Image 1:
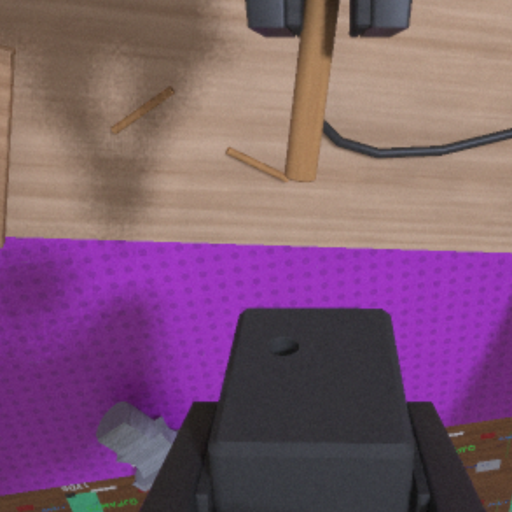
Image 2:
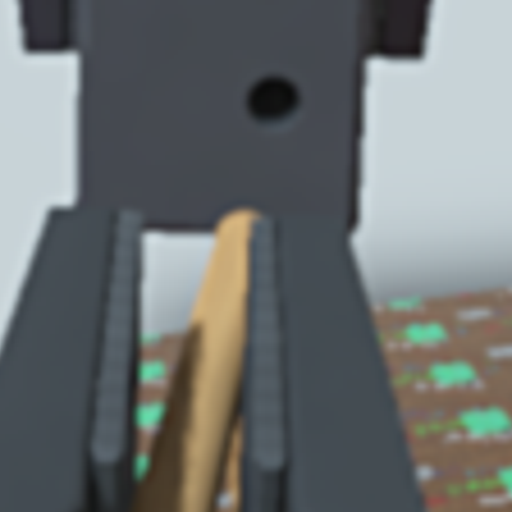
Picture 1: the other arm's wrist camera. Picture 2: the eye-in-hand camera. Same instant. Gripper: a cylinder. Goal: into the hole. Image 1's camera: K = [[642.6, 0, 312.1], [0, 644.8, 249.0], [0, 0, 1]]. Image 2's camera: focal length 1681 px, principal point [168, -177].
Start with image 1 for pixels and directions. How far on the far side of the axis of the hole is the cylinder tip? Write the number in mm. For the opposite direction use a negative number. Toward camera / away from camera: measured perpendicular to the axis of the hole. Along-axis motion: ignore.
2.0

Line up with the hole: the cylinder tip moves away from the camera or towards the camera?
Towards

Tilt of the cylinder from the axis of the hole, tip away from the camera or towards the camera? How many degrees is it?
3° towards

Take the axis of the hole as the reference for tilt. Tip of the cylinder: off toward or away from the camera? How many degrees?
Toward, 3°

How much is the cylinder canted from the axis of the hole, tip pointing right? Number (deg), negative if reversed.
-8

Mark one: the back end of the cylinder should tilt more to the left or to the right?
left
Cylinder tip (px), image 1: [299, 178]
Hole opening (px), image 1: [283, 346]
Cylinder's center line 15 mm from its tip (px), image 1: [314, 59]
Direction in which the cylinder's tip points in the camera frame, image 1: [-0.13, 0.92, 0.37]
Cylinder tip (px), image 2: [247, 239]
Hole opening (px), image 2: [274, 103]
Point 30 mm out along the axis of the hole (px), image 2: [289, 240]
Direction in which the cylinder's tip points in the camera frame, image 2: [0.16, -0.18, 0.97]
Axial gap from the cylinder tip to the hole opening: 24.6 mm
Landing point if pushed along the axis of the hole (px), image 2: [241, 127]
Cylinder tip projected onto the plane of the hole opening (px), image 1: [301, 338]

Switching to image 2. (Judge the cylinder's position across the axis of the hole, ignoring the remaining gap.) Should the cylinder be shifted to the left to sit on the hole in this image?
No

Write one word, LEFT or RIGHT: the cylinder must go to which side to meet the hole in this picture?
RIGHT

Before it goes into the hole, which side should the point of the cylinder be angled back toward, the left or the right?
It should be angled back toward the left.
